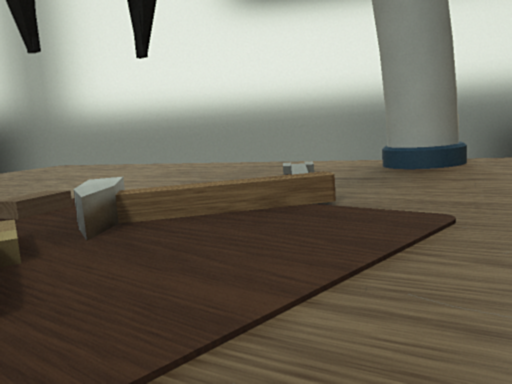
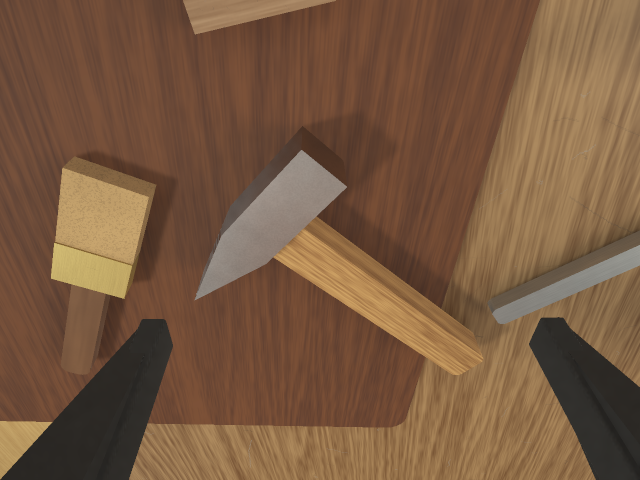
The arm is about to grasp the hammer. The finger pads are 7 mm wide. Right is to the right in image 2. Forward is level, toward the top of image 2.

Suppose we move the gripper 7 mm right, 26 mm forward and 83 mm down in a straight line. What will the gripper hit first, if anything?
Nothing
